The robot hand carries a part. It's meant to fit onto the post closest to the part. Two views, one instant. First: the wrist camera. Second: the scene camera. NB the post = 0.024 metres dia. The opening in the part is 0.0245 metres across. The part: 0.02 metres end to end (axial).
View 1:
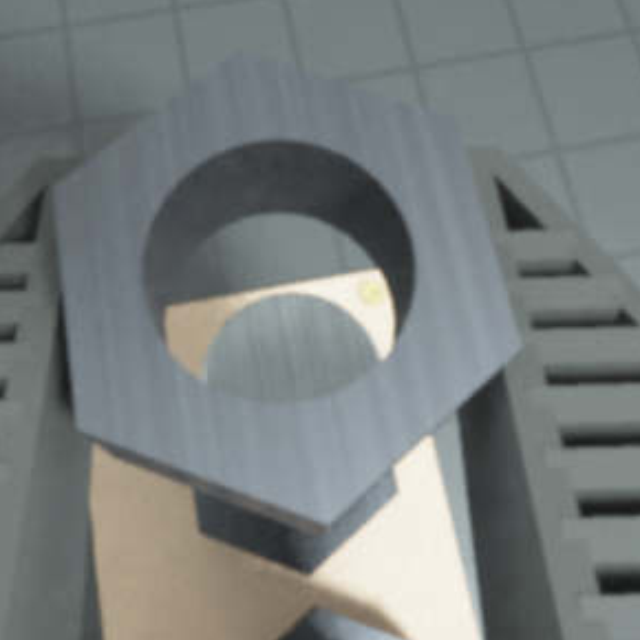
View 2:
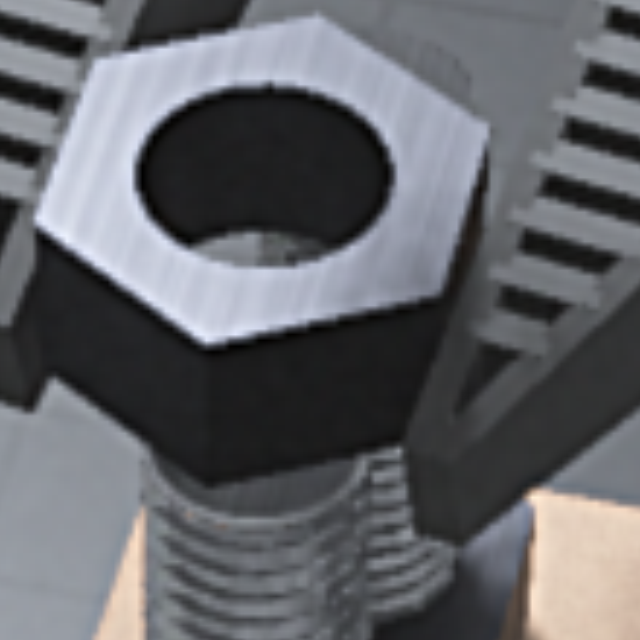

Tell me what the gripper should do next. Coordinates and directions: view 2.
Move the part 0.6 mm left and 3.2 mm to the far side. Then push it straight on.
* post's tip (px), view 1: (293, 379)
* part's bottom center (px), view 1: (279, 320)
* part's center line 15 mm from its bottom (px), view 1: (278, 281)
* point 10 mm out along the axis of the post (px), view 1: (294, 363)
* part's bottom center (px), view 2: (263, 324)
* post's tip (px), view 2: (256, 436)
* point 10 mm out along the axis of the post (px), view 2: (256, 368)
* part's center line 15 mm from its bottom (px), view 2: (263, 214)
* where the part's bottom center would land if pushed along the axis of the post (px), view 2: (262, 460)
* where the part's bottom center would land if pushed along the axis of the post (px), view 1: (279, 358)
